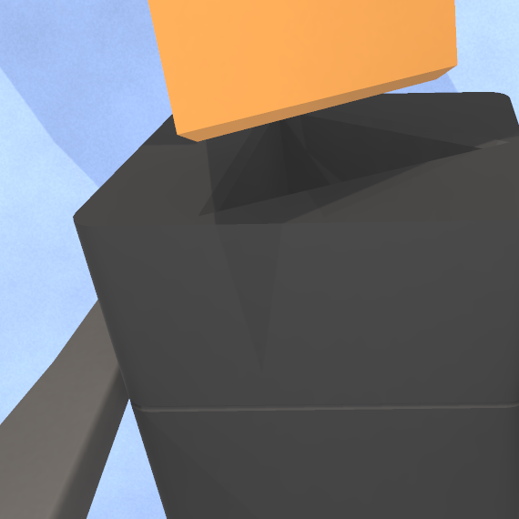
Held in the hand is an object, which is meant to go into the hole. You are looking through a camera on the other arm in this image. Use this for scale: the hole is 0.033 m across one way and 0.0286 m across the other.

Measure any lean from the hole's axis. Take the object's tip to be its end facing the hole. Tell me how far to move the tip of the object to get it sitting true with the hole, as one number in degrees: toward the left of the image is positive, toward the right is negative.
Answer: 2°
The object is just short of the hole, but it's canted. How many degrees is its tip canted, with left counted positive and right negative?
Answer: -2°
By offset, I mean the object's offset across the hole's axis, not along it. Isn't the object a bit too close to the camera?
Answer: Yes
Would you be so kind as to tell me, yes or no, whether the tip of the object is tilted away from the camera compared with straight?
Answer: No
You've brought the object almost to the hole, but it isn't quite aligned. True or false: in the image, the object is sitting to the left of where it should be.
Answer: True
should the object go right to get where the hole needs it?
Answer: yes
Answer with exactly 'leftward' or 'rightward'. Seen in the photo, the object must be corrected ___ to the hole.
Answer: rightward
